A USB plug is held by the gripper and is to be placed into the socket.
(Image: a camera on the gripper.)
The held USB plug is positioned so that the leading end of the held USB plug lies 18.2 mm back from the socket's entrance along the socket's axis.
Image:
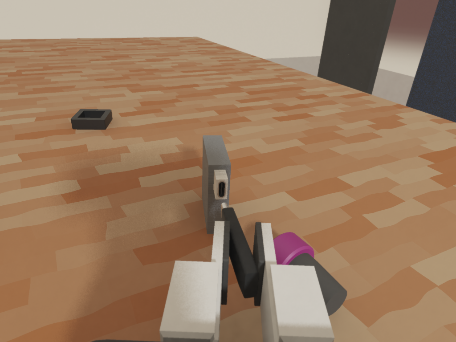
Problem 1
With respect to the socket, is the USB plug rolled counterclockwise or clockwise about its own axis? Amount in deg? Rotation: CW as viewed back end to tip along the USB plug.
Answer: counterclockwise, 1 degree
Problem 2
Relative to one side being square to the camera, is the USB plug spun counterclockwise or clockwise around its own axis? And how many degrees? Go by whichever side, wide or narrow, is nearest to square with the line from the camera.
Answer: clockwise, 18 degrees
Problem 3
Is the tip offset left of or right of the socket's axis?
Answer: left
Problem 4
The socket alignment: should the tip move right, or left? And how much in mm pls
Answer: right, 1.3 mm
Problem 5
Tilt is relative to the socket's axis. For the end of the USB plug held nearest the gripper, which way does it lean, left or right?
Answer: right
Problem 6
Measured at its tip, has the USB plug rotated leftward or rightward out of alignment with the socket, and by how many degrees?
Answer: Leftward, 4°
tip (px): [223, 209]
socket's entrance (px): [221, 189]
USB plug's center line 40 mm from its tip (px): [247, 275]
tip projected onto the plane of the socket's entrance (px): [218, 188]
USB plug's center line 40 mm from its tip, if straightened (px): [238, 277]
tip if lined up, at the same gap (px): [226, 210]
